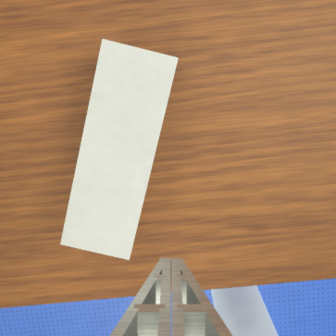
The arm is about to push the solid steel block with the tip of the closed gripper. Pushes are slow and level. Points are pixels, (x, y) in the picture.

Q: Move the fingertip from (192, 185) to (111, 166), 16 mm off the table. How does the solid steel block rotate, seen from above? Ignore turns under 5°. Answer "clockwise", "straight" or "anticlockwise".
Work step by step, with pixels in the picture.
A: In the picture, it goes mostly left.
The center of mass is at (122, 148).
The push's line passes below the center of mass.
Pushing left, below the center of mass, turns it clockwise.
Answer: clockwise
